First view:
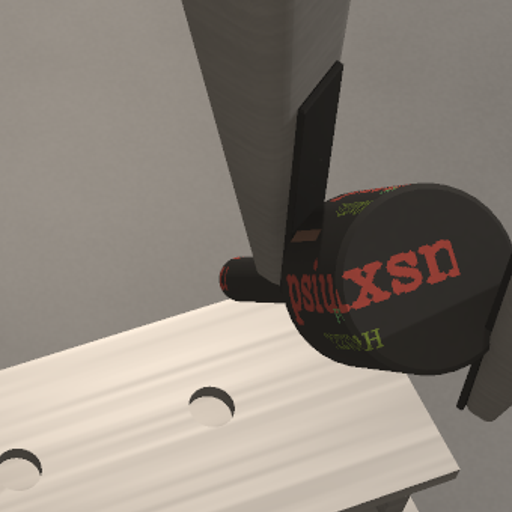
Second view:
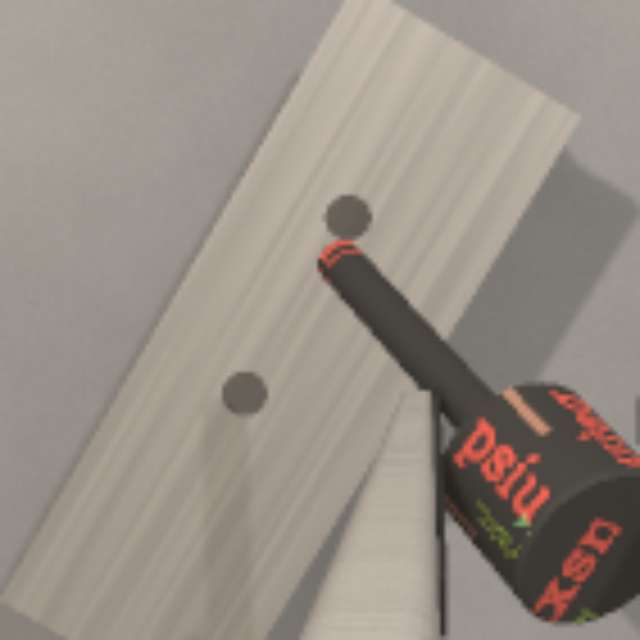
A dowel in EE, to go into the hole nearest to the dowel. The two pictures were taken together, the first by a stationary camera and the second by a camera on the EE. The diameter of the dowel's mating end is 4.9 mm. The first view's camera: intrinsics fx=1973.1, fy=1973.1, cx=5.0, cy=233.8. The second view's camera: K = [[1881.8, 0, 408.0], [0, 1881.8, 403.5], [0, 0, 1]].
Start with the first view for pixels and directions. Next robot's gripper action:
Swing the dowel's rear end 16° left and 30° farther from the camera, pivoting on its tip. Shift the dowel 0.06 cm right and 0.13 cm farther from the camera. Then guide it straight in.
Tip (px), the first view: [240, 279]
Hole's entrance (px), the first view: [211, 406]
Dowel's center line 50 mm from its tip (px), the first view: [406, 279]
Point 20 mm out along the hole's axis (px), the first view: [234, 322]
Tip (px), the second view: [339, 261]
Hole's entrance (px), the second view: [348, 217]
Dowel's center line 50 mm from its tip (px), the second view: [569, 516]
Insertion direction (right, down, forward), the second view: [0.00, -0.20, 0.98]
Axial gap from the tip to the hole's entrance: 3.08 cm
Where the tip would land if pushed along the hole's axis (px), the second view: [348, 229]
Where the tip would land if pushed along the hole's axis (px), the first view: [204, 414]

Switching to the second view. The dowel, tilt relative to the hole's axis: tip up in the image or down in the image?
Up

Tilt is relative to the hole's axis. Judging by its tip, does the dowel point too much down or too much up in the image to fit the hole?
up
